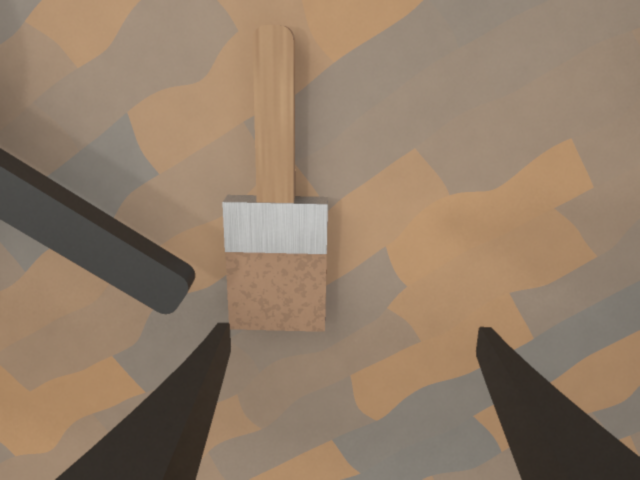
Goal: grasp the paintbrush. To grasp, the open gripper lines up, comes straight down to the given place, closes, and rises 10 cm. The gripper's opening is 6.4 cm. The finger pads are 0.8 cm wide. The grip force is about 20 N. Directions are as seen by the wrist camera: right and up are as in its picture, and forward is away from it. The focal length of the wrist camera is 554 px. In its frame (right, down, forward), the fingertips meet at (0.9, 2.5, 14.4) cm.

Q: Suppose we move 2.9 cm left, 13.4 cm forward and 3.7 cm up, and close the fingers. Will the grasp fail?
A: No
